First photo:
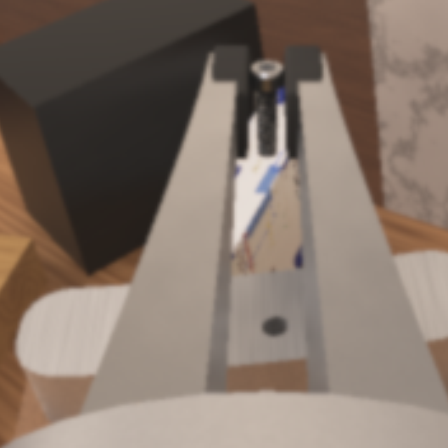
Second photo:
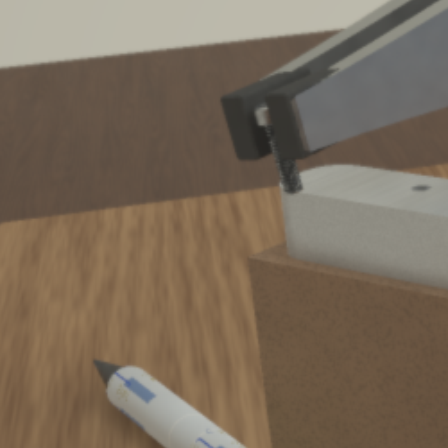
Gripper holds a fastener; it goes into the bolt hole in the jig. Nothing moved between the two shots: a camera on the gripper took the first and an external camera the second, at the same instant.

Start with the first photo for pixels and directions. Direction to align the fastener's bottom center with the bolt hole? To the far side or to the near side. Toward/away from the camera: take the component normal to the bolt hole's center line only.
near side
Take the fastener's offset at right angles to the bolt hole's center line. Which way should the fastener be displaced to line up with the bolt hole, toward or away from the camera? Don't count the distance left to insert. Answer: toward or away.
toward
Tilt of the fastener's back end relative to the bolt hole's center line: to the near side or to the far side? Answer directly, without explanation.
far side
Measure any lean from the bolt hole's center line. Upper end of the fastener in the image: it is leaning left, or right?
right
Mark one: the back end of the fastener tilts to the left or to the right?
right
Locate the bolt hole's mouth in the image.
[275, 326]
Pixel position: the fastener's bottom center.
[267, 153]
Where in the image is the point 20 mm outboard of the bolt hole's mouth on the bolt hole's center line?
[261, 255]
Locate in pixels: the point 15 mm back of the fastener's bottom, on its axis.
[267, 95]
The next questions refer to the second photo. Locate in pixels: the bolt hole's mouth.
[420, 188]
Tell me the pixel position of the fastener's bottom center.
[293, 191]
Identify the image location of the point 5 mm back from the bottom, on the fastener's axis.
[288, 171]
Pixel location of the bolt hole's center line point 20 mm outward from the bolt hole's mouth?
[413, 114]
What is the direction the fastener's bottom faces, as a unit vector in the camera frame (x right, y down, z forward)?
[0.22, 0.94, 0.26]
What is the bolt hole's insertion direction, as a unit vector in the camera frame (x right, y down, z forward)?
[0.07, 0.96, 0.28]
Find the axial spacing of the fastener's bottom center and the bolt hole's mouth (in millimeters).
11.6 mm
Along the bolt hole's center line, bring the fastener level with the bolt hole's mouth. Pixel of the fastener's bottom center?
[299, 237]
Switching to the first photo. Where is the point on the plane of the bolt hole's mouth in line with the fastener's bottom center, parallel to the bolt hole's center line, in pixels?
[273, 191]
